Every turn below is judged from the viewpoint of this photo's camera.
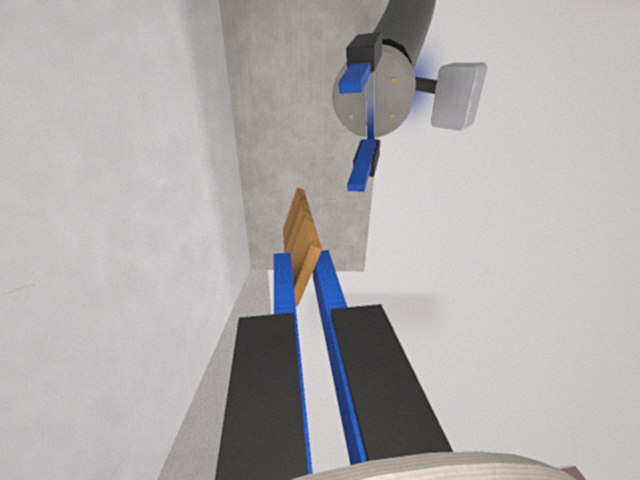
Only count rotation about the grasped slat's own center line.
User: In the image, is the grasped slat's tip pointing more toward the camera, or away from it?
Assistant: Away
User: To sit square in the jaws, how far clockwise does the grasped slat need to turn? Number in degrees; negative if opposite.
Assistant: -20
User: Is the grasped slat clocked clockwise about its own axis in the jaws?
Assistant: Yes
